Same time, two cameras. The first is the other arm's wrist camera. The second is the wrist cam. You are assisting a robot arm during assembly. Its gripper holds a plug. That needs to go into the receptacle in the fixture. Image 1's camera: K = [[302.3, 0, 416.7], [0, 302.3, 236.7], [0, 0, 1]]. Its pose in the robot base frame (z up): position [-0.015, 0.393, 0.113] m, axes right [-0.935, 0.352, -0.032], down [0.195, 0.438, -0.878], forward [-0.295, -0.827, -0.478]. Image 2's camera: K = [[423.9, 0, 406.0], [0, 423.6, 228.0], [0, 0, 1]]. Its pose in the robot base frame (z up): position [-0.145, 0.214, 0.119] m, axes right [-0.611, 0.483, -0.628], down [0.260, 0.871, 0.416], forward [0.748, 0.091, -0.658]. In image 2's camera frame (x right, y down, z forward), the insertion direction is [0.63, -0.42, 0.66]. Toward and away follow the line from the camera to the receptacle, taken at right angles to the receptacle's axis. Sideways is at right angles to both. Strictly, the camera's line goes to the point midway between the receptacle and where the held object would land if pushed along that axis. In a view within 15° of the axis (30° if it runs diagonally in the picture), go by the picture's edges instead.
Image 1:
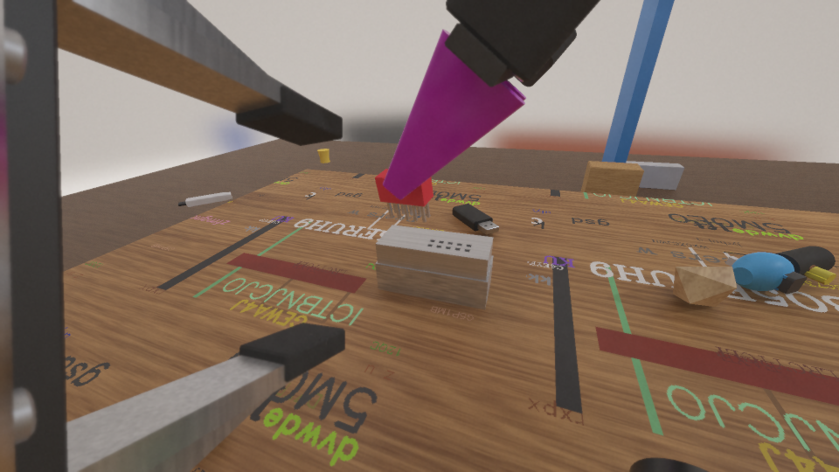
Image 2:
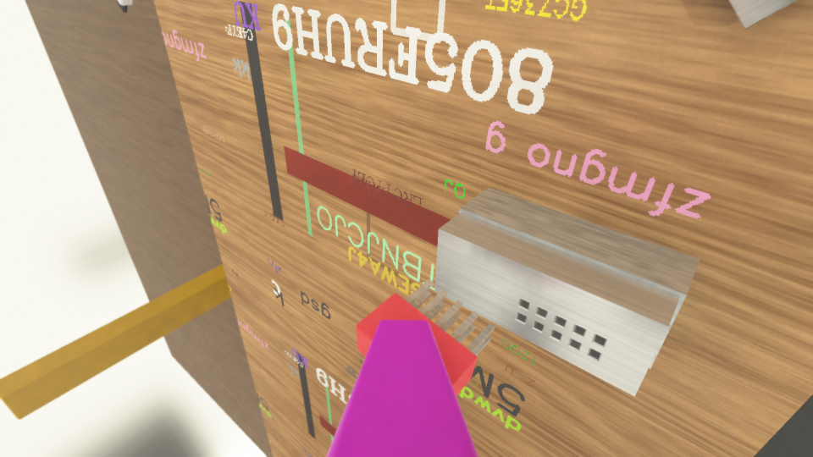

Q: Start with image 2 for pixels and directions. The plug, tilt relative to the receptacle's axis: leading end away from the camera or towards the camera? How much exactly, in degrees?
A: Towards, 8.6°

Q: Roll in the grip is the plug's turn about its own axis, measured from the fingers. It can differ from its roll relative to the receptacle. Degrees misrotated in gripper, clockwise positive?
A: +8.9°

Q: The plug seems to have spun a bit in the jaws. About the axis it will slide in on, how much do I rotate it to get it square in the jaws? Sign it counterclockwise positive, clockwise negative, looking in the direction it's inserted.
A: 8.9°

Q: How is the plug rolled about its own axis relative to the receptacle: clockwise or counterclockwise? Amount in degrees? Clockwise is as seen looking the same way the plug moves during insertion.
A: Clockwise, 8.6°

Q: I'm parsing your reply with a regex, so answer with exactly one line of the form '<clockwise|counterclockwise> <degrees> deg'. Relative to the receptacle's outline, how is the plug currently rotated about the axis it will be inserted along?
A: clockwise 8.6 deg
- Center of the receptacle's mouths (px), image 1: (449, 245)
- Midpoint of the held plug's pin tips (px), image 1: (409, 216)
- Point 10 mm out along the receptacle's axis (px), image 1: (449, 228)
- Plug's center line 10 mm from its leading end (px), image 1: (406, 200)
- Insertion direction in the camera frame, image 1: [0.03, 0.88, 0.48]
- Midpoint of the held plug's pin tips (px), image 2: (459, 308)
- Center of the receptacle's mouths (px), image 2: (557, 328)
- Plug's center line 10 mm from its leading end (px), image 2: (435, 332)
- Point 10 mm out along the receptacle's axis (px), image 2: (542, 351)
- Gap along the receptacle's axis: 13 mm
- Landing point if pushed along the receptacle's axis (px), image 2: (483, 284)
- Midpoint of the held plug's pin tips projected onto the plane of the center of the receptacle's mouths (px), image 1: (410, 237)
